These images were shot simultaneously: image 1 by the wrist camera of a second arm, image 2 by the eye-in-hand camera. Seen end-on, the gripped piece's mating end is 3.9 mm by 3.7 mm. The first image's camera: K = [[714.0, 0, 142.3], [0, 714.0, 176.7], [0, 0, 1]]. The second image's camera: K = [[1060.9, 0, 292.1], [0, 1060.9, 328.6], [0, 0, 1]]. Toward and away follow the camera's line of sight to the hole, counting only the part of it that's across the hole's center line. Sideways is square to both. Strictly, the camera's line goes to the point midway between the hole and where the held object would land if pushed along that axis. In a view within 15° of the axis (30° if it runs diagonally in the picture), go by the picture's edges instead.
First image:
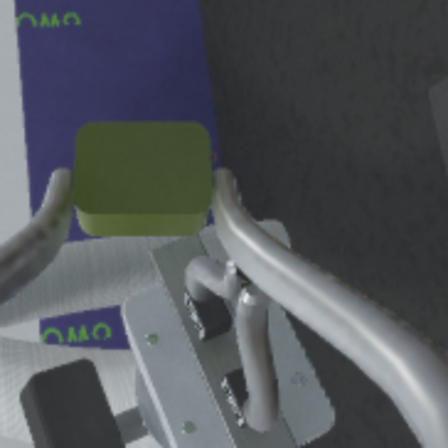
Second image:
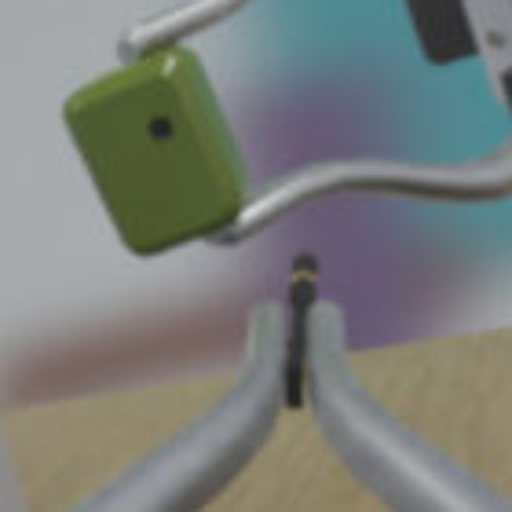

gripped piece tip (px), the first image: [243, 269]
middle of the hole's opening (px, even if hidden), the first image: [123, 210]
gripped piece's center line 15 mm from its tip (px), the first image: [248, 280]
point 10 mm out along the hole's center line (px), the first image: [124, 225]
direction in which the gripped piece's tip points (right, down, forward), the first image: [-0.22, -0.29, -0.93]
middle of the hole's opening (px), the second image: [160, 128]
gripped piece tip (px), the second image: [305, 262]
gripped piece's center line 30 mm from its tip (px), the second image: [294, 386]
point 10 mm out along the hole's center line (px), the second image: [149, 142]
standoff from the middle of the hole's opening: 2.9 mm
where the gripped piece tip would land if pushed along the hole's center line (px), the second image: [306, 256]
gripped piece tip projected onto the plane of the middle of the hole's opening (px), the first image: [244, 265]
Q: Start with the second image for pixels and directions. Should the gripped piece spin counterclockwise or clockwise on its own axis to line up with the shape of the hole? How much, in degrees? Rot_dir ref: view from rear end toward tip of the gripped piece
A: Unclear from this view: somewhere between 2° clockwise and 32° counterclockwise. I'd look again from closer, or from another side.
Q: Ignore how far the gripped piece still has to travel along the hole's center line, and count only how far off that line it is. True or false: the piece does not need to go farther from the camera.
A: True
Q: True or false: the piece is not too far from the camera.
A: False
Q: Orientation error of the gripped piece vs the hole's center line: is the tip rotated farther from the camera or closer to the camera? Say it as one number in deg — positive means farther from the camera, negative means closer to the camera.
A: -13
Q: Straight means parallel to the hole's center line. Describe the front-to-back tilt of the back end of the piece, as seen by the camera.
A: Leaning away from the camera
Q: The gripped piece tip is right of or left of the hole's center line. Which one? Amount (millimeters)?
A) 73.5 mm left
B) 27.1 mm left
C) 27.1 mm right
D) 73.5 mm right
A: C
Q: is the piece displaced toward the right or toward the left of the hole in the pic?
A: toward the right
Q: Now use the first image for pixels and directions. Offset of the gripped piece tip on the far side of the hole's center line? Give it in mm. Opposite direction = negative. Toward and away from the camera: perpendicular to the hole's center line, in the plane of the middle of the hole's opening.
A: -7.9
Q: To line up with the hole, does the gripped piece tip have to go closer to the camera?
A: no
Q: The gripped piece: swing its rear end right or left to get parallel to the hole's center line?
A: left
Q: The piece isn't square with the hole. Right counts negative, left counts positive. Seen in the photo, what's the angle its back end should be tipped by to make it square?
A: 11°
